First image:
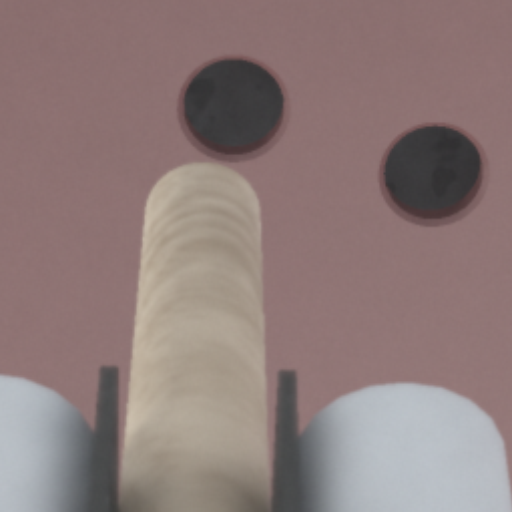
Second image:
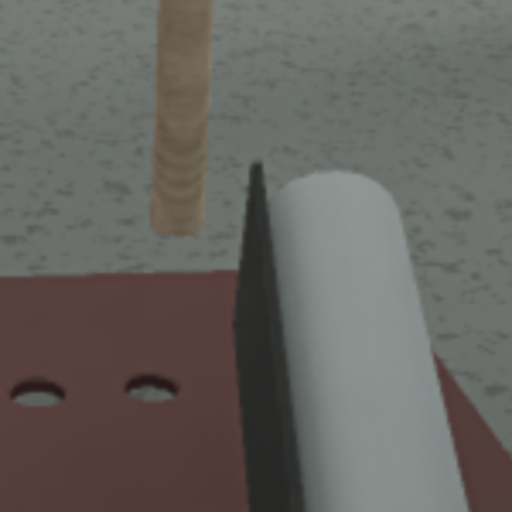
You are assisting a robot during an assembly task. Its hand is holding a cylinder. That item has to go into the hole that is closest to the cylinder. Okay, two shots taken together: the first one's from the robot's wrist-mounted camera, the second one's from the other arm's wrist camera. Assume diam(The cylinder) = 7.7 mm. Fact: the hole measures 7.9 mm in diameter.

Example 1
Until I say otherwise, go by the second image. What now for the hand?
Shift the cylinder 2 mm left. Then push it straight in.
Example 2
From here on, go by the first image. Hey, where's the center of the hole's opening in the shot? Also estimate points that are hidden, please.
(233, 109)
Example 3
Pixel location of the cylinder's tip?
(202, 215)
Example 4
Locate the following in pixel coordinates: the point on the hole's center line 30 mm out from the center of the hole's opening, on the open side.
(235, 254)
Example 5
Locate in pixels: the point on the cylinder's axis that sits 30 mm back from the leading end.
(196, 433)
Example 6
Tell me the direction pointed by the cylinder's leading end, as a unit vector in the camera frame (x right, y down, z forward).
[-0.05, -0.38, 0.93]
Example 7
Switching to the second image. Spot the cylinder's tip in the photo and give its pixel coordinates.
(176, 226)
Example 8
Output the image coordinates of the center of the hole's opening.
(151, 385)
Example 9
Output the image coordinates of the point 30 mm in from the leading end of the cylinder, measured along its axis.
(185, 24)
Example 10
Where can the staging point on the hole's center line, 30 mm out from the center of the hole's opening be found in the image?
(161, 197)
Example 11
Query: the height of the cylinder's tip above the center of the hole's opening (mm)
26 mm
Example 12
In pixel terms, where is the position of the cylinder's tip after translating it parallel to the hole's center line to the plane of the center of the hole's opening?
(167, 386)
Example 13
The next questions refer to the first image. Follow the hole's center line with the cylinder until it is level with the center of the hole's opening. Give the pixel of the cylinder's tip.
(206, 96)
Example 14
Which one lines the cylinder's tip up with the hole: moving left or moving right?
Right
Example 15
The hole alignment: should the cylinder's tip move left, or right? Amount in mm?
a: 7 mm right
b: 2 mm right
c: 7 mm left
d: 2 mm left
b
